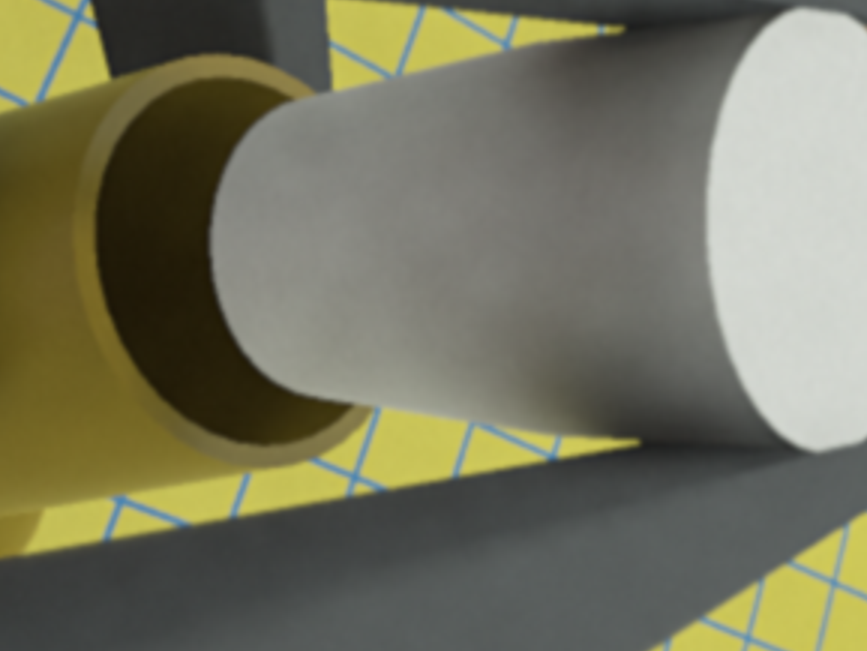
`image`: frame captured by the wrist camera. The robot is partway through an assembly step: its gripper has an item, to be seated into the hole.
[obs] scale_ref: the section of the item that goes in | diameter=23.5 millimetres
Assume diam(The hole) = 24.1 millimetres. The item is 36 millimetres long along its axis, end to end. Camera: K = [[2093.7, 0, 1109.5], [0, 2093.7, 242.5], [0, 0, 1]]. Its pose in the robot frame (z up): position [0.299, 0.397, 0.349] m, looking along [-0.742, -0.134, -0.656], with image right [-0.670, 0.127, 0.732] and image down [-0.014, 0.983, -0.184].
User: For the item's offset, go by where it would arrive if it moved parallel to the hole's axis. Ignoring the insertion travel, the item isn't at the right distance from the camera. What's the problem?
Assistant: It's too close to the camera.
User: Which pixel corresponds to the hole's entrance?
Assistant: (255, 260)
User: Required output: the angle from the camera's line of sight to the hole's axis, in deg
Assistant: 44
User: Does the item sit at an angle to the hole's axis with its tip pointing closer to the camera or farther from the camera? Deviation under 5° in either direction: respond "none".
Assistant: none
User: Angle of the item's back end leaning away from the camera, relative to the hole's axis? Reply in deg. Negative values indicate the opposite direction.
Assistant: 1
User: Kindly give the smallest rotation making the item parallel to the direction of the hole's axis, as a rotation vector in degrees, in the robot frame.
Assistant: [8, 3, 2]
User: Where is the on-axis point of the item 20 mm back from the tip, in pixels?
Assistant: (592, 237)
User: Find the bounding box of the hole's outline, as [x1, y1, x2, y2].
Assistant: [94, 78, 392, 446]
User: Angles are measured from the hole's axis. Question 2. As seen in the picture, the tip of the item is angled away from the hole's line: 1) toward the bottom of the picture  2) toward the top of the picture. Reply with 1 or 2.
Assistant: 2
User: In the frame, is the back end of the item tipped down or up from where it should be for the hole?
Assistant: down
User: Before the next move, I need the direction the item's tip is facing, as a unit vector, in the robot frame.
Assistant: [0.34, -0.14, -0.93]
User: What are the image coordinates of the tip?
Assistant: (327, 246)
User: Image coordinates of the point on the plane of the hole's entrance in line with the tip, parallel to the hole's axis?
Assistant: (247, 265)
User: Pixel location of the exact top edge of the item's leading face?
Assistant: (306, 98)
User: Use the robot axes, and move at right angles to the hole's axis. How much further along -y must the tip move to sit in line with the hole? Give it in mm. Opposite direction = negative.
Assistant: 0
